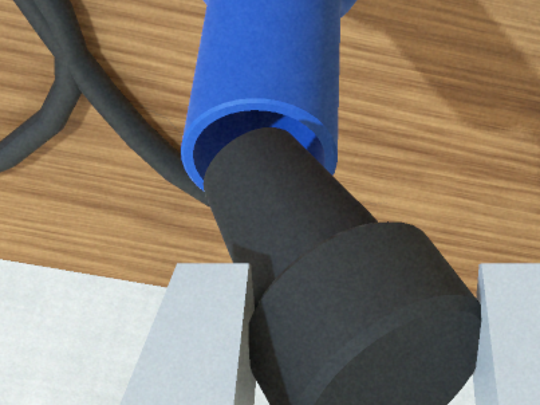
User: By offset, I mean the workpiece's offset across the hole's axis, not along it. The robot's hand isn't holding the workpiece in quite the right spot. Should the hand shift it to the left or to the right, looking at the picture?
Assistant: It should shift it to the right.
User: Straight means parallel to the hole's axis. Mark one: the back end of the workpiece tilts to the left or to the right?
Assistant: right
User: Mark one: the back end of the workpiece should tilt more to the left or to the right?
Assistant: left
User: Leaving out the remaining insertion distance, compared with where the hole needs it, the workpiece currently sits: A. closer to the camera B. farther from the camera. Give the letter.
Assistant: A
